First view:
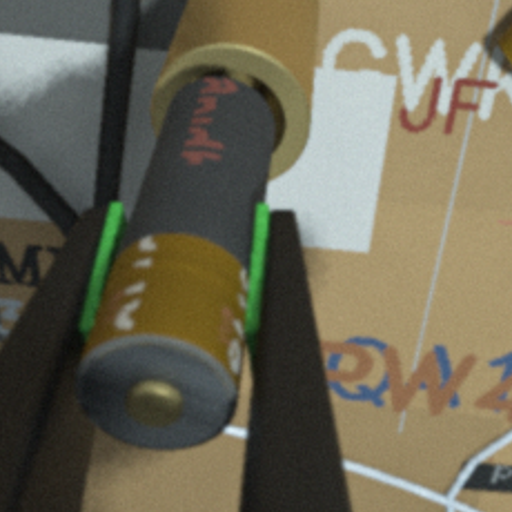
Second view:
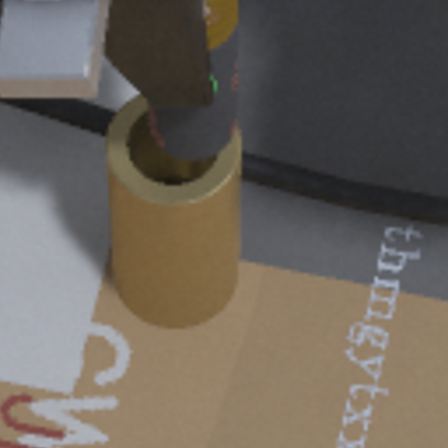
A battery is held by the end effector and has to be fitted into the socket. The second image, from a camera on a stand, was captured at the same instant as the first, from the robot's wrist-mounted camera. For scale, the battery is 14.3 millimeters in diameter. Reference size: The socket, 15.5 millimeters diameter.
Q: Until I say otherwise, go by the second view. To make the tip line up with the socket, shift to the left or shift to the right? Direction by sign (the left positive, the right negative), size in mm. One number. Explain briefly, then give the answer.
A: Tip at [192, 122], socket at [173, 143]
Gap along the axis ≈ 7.3 mm
Pushed straight in, it lands at [193, 144]
Its miss has a component of 19.7 px to the right
Scale that way ≈ 6.04 px/mm
Offset = 19.7 / 6.04 = 3.3 mm
Answer: 3.3

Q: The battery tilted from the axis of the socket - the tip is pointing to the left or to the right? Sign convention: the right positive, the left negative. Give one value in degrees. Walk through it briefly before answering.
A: Tip at [192, 122]
10 mm back along its center line: [192, 92]
If it were straight, that would be at [192, 92]
The difference has a component of 0.0 px to the left
At about 6.23 px/mm, that's 0.0 / 6.23 = 0.0 mm
Its tail end leans asin(0.0 / 10) = 0° that way
Answer: 0
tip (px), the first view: [220, 125]
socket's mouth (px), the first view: [230, 121]
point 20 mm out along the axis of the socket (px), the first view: [213, 198]
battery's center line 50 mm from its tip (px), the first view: [155, 399]
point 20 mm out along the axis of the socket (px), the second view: [172, 83]
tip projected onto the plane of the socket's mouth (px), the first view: [226, 99]

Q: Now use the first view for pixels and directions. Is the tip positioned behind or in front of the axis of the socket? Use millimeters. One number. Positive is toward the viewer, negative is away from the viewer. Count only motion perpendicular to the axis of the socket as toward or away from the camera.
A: 3.1
